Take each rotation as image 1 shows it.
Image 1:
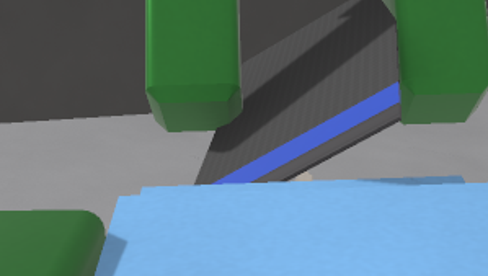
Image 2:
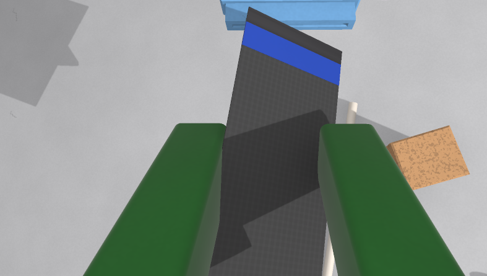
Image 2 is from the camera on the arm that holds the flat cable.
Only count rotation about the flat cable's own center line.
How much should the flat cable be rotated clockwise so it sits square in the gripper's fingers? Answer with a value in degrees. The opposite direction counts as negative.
+31.5
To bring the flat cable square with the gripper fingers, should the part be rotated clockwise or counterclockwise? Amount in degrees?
clockwise, 31.5°
